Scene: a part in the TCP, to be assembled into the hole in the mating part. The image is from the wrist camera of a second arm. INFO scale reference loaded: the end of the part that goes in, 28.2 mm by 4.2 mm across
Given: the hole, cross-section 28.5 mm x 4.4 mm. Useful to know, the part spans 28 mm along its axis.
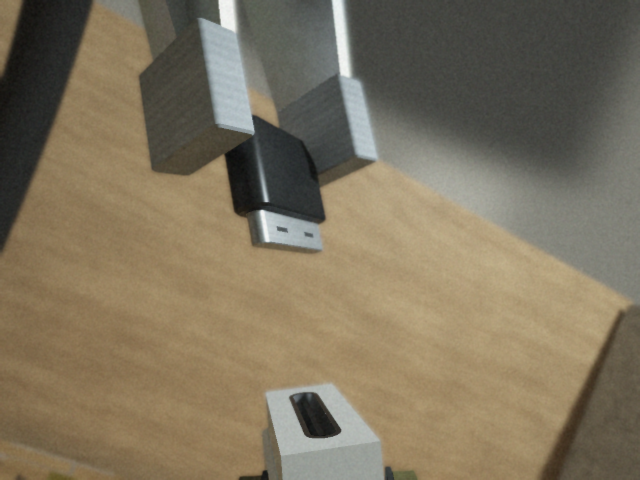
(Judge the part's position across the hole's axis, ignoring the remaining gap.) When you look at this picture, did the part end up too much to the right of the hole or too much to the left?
left
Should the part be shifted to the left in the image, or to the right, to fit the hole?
It should be shifted to the right.
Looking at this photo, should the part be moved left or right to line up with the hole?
It should be moved right.
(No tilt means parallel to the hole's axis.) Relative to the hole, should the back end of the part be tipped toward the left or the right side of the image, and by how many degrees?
Toward the right side, 6.1 degrees
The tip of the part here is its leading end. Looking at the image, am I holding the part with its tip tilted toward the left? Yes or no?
No
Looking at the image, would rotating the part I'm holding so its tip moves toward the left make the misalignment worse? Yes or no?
No
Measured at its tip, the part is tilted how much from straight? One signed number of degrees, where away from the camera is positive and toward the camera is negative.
-8.7°
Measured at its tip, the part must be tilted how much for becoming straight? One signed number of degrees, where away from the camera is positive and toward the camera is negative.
+8.7°
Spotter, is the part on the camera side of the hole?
No
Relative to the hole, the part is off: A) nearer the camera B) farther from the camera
B
